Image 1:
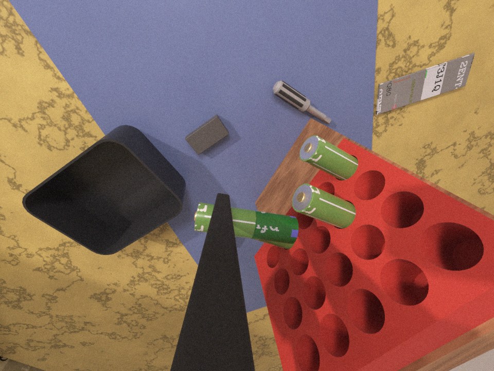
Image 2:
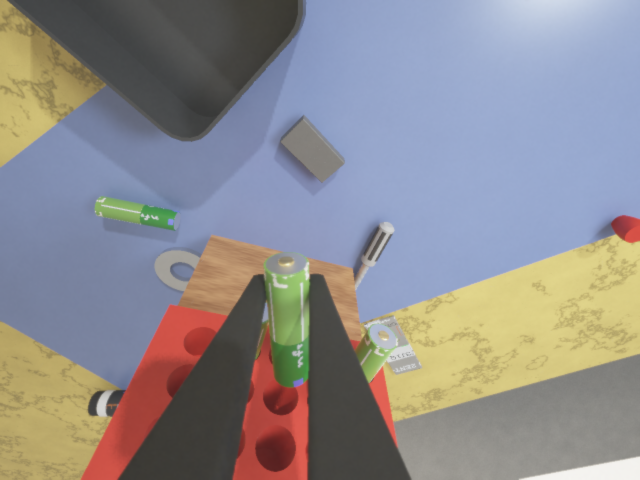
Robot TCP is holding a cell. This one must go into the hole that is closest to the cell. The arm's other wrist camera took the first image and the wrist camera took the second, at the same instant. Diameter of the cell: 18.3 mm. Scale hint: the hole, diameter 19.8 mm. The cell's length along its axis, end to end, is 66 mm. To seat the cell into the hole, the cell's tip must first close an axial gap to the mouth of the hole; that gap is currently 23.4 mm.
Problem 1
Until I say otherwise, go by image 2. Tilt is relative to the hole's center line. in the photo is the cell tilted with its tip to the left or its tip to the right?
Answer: right
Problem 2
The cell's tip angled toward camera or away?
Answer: toward
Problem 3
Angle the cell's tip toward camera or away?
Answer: away
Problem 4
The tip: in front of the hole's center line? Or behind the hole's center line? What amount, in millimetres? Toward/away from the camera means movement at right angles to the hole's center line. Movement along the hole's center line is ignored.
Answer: Behind, 1 mm
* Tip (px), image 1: (293, 230)
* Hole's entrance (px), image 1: (319, 239)
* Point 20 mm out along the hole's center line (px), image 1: (297, 232)
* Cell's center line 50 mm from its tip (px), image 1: (220, 219)
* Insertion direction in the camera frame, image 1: [0.87, 0.34, 0.36]
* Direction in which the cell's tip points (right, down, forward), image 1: [0.98, 0.16, 0.11]
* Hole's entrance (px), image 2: (280, 396)
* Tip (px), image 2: (291, 371)
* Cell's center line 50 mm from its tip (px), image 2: (287, 292)
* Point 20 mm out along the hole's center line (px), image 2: (289, 376)
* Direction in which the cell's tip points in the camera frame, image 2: [-0.01, 0.88, 0.48]
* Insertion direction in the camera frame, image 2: [-0.30, 0.77, 0.56]
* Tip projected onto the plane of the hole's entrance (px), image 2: (281, 394)
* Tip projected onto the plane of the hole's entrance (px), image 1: (318, 238)
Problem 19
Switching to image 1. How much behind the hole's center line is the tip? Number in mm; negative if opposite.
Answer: 1
